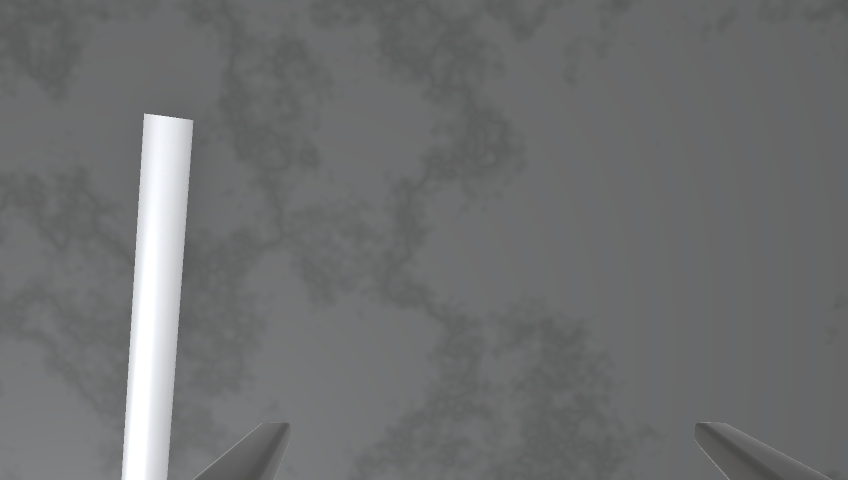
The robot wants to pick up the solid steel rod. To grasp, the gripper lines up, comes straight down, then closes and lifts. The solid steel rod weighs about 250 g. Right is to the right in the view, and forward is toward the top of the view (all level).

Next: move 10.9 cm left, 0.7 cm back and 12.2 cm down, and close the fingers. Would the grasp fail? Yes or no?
No
